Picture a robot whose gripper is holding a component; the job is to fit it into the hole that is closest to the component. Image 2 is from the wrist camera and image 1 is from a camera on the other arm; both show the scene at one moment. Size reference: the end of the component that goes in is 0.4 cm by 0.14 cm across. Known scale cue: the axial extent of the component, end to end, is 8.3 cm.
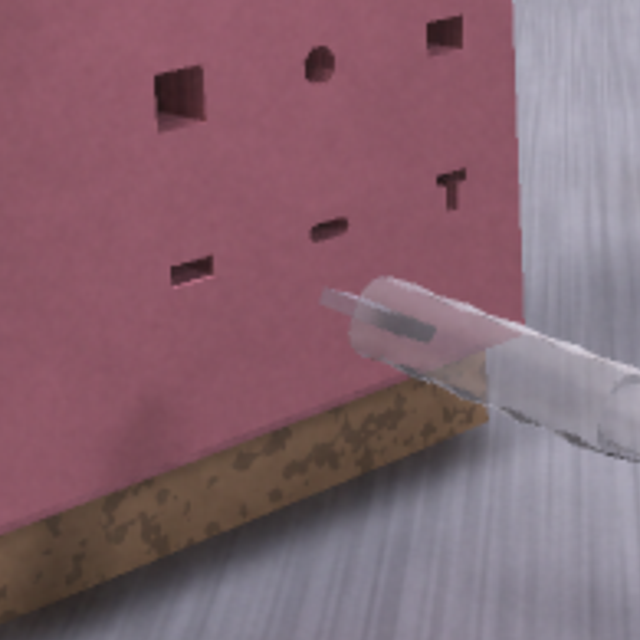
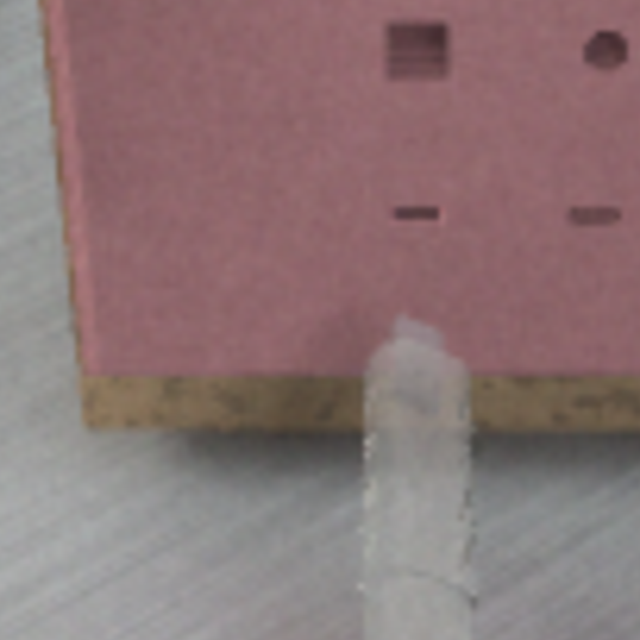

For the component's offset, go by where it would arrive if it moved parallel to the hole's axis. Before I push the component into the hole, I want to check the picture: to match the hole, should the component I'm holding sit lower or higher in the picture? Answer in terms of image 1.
lower
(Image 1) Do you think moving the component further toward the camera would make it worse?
Yes
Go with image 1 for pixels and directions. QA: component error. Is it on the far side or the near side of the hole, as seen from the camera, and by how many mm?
Near side, 1 mm
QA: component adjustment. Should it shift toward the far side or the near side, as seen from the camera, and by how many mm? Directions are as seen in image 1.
Far side, 1 mm
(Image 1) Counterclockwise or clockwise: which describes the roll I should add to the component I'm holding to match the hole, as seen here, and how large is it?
Counterclockwise, 26.4°.
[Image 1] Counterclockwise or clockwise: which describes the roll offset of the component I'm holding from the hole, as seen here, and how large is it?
Clockwise, 26.4°.
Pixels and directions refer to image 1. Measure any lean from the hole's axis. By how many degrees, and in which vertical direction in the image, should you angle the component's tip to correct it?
3.3° down
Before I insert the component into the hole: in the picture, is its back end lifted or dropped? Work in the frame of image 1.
Dropped
